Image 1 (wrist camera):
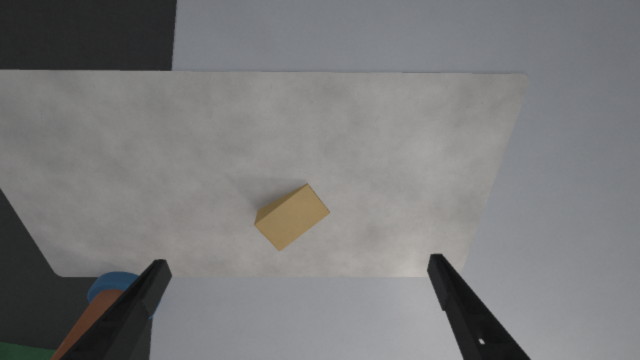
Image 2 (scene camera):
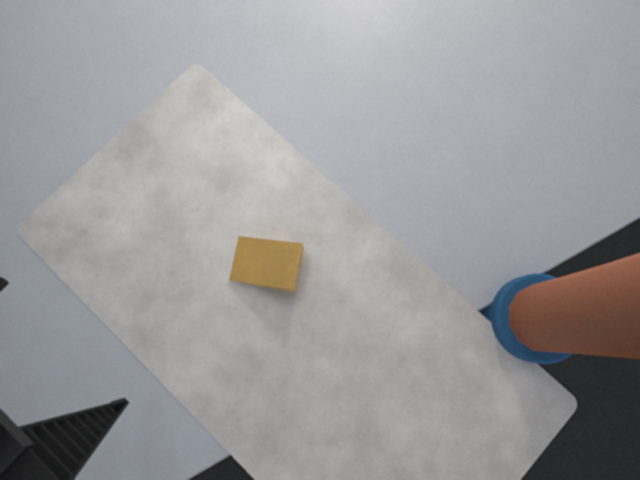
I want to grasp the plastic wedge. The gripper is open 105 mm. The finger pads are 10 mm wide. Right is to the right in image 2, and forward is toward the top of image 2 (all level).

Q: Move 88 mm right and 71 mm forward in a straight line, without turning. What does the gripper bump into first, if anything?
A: Nothing
